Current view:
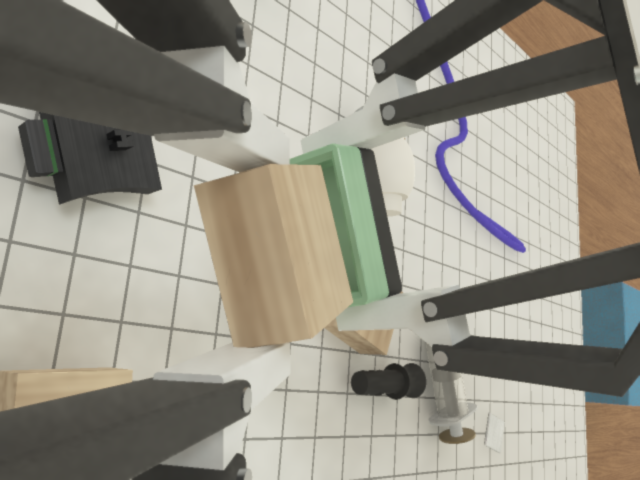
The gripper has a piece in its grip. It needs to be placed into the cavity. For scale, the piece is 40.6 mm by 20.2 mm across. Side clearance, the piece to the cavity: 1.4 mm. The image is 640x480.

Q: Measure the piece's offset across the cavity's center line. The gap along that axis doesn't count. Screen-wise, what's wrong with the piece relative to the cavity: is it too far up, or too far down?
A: It's too far down on the screen.

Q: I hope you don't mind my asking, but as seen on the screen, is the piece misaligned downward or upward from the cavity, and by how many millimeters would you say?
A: Downward, 2.5 mm

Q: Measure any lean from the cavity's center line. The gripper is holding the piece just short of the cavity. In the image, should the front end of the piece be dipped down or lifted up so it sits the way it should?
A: down

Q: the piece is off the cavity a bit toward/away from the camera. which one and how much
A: toward, 8.6 mm

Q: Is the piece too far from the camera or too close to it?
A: Too close to the camera, by 8.6 mm.

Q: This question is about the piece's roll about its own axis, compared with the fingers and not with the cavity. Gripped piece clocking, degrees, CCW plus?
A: +11°

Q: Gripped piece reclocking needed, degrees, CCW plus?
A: -11°

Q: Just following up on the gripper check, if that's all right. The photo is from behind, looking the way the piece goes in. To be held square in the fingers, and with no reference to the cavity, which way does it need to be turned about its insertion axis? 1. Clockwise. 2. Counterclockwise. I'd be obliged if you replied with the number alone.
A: 1

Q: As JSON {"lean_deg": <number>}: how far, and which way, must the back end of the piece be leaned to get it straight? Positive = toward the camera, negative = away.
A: {"lean_deg": -16}

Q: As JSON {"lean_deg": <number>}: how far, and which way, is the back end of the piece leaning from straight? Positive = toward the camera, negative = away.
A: {"lean_deg": 16}

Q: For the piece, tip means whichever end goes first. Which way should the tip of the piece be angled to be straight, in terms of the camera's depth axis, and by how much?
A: Toward the camera, 16°
